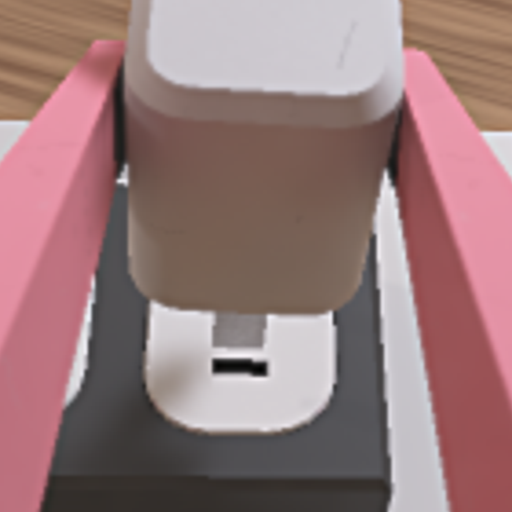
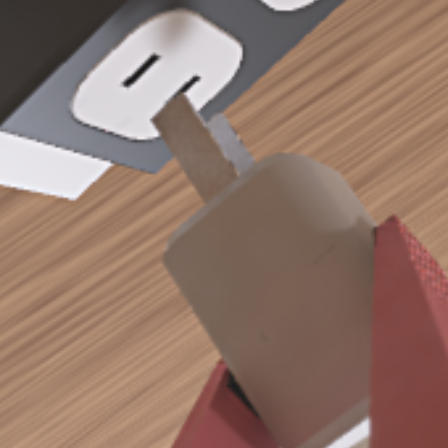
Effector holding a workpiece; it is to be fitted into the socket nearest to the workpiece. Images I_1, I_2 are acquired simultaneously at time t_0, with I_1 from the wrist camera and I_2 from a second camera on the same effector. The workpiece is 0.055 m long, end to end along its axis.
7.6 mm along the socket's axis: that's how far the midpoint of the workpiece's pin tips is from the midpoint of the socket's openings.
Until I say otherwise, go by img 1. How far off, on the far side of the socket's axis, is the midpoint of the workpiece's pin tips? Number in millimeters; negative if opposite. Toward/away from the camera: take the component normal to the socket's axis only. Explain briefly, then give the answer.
Img 1: leading end at [239, 299], socket at [240, 323]
Img 2: leading end at [187, 114], socket at [162, 81]
Let g be the gap along the axis, d the offset away from img 1's camera, and s the offset to the right in img 1
s ≈ -0.3 mm
In img 1 it looks 2.9 mm out along the axis: 0.5 g + 0.87 d = 2.9
In img 2 it looks 6.1 mm out along the axis: 0.87 g + 0.48 d + 0.13 s = 6.1
Solving: g = 7.6 mm, d = -1.1 mm
=> -1.1

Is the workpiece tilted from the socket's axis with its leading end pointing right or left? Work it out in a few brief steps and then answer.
Leading end at [239, 299]
50 mm back along its center line: [265, 29]
If it were straight, that would be at [249, 28]
The difference has a component of 16.3 px right
At about 10.31 px/mm, that's 16.3 / 10.31 = 1.6 mm
Its rear end leans asin(1.6 / 50) = 2° that way, so its leading end points left
=> left

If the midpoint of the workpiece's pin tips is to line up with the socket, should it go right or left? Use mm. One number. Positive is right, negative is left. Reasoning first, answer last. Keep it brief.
Leading end at [239, 299], socket at [240, 323]
Gap along the axis ≈ 7.6 mm
Pushed straight in, it lands at [238, 330]
Its miss has a component of 2.4 px left
Scale that way ≈ 7.67 px/mm
Offset = 2.4 / 7.67 = 0.3 mm
=> +0.3
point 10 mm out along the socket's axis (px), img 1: [242, 282]
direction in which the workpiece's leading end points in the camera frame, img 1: [-0.08, 0.68, 0.73]
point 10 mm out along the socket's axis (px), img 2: [197, 129]
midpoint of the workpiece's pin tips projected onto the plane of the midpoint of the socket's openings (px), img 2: [160, 78]

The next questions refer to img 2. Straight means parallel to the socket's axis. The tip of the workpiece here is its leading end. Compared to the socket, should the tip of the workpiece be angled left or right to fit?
Left.

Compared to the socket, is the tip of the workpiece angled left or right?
Right.
